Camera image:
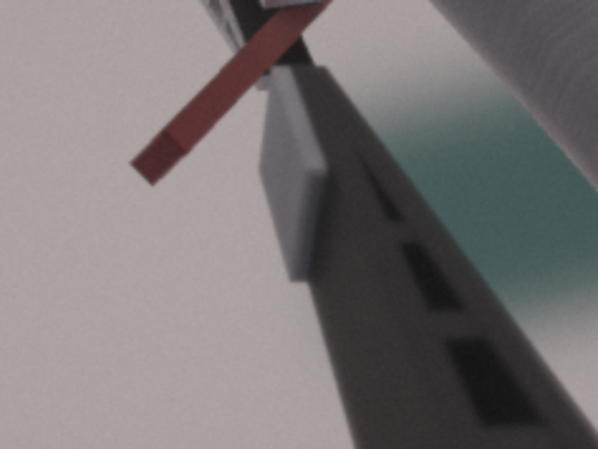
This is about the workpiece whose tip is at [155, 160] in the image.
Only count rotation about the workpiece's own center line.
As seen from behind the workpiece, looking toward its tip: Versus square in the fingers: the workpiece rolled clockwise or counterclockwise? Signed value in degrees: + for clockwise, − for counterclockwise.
-30.5
